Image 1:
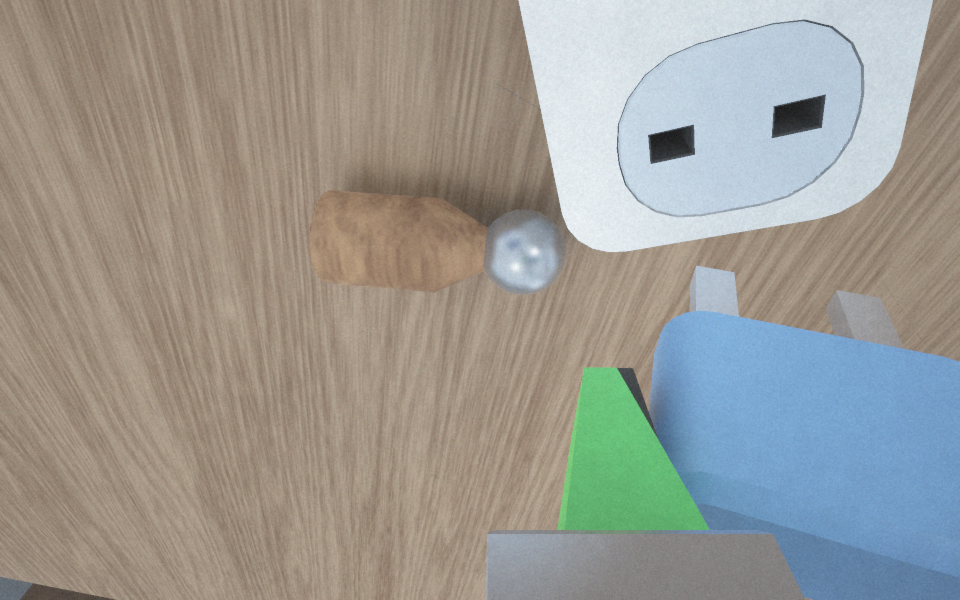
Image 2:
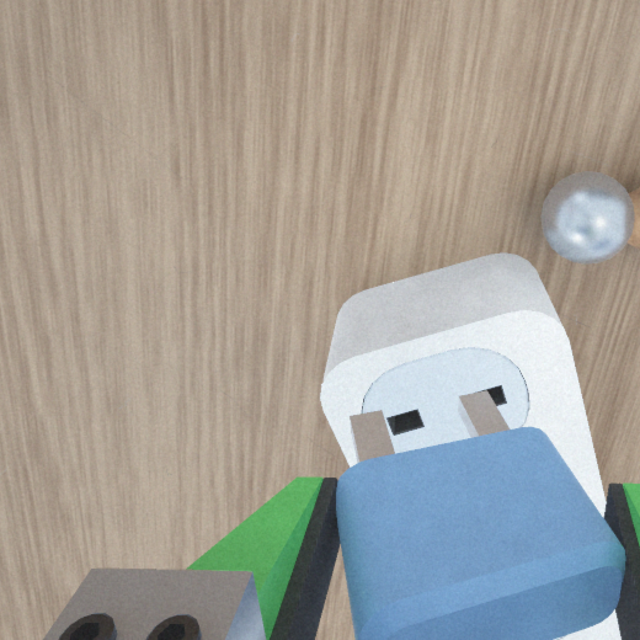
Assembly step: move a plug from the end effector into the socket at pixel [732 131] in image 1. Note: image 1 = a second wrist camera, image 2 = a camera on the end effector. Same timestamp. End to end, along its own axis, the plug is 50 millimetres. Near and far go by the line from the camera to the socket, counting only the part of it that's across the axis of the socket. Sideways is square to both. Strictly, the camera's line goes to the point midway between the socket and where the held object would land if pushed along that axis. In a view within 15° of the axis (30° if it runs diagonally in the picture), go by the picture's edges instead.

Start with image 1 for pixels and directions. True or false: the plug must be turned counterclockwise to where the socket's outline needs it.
True

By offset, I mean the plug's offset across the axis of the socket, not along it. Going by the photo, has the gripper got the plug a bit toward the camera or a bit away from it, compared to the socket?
A bit away from the camera, 18.3 mm.

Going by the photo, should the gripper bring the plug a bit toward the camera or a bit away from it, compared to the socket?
A bit toward the camera, 18.3 mm.

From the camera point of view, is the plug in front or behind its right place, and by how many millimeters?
Behind, 18.3 mm

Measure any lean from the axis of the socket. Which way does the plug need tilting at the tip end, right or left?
Left

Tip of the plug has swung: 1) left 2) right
2
